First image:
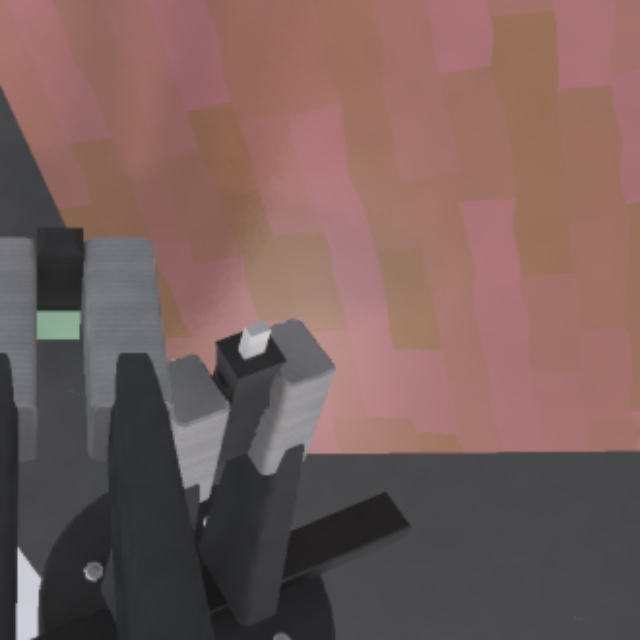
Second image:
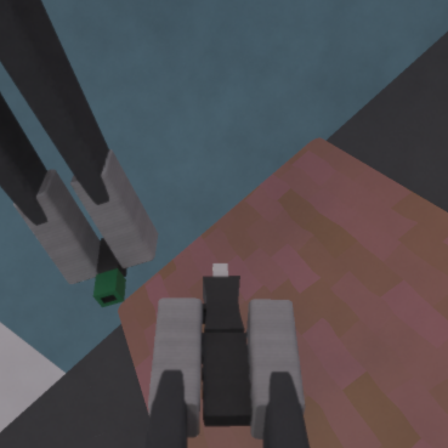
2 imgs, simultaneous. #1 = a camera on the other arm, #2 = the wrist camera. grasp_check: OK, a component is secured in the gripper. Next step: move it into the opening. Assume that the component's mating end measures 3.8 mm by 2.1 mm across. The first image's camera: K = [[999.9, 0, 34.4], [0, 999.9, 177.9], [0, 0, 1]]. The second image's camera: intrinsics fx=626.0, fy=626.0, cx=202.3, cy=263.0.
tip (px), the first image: (257, 328)
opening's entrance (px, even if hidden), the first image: (57, 325)
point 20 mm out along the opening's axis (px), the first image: (55, 385)
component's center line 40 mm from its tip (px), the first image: (223, 439)
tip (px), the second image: (220, 266)
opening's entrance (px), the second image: (108, 299)
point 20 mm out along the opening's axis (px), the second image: (102, 359)
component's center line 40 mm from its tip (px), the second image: (226, 400)
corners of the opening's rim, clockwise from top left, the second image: (99, 298), (113, 294), (117, 299), (104, 303)
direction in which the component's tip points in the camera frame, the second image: [-0.02, -0.73, 0.69]
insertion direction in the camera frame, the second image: [-0.02, -0.73, 0.69]
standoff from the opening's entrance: 0.2 mm
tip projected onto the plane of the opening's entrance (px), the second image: (220, 265)
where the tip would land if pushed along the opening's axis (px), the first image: (258, 328)
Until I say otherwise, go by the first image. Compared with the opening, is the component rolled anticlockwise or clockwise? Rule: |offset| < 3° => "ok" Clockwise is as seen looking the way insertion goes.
clockwise
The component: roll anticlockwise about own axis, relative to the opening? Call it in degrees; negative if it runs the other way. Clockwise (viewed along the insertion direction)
-22.2
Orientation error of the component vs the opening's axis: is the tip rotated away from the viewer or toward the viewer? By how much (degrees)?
0.0°
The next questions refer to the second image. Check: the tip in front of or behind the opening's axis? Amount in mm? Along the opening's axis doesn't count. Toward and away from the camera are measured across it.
in front, 14.9 mm
